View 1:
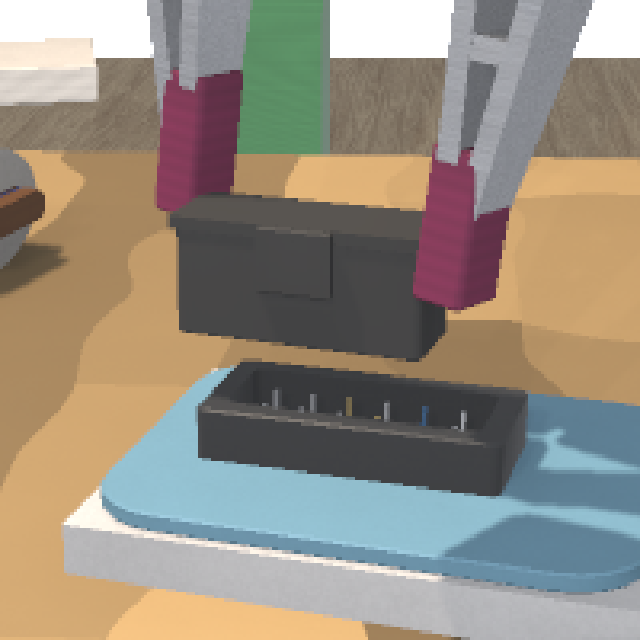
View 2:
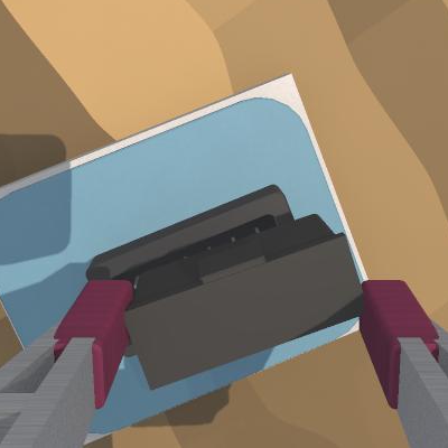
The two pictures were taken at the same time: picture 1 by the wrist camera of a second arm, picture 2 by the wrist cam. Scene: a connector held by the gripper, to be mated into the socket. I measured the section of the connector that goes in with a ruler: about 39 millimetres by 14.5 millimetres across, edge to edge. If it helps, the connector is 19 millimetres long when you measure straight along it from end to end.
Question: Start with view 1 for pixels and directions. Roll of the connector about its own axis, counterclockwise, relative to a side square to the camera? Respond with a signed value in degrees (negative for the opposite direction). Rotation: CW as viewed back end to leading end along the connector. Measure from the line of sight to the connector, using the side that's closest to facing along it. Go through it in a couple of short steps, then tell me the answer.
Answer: Across its leading end, its midline runs from (194,317) to (434,347)
Square to the camera, that would run from (184,331) to (439,332)
So it's rolled about 20° clockwise
So: -20
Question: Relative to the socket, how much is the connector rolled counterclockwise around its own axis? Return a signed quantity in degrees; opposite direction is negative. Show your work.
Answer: Across its leading end, its midline runs from (194,317) to (434,347)
Matched to the socket, that would run from (191,319) to (436,344)
So it's rolled about 3° clockwise
So: -3
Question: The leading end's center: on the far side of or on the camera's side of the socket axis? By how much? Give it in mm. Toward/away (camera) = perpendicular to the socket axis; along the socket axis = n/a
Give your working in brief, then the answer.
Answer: View 1: leading end at (310,331), socket at (363,398)
View 2: leading end at (239,274), socket at (202,275)
Let g be the gap along the axis, d the offset away from view 1's camera, and s the offset to the right in view 1
s ≈ -8.2 mm
In view 1 it looks 10.1 mm out along the axis: 0.93 g + 0.37 d + 0.01 s = 10.1
In view 2 it looks 0.3 mm out along the axis: 0.35 g + 0.77 d + 0.53 s = 0.3
Solving: g = 10.4 mm, d = 1.3 mm
So: Far side, 1.3 mm
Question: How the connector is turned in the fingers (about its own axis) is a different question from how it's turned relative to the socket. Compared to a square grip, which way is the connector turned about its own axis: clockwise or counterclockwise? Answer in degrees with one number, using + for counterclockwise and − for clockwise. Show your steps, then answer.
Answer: Across its leading end, its midline runs from (194,317) to (434,347)
Square in the fingers, that would run from (214,306) to (416,359)
So it's rolled about 18° counterclockwise
So: 18
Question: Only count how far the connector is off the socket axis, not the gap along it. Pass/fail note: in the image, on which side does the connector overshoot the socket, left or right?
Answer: Left
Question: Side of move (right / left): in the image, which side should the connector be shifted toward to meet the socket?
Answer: Right
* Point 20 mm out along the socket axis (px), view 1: (365,275)
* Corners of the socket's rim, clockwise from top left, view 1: (256,368), (501,395), (481,432), (226,401)
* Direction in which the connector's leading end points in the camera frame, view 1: [0.03, 0.93, 0.37]
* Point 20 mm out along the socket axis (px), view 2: (204,313)
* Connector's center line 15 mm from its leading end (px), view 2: (246,304)
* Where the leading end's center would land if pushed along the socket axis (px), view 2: (235,258)
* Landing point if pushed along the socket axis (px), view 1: (310,394)
